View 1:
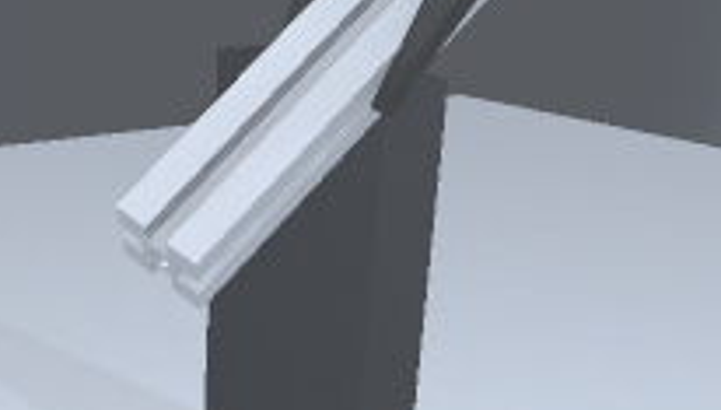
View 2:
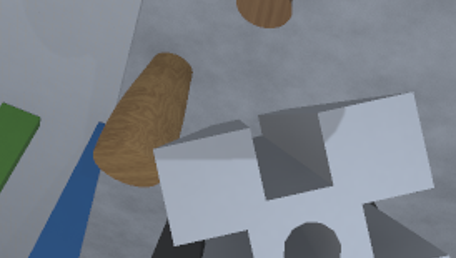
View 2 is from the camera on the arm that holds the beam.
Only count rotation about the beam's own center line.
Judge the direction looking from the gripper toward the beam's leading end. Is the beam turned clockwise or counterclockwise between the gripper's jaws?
counterclockwise

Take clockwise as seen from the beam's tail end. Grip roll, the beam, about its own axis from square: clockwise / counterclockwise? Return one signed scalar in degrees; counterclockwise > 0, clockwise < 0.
11.2

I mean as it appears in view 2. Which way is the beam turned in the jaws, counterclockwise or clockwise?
counterclockwise
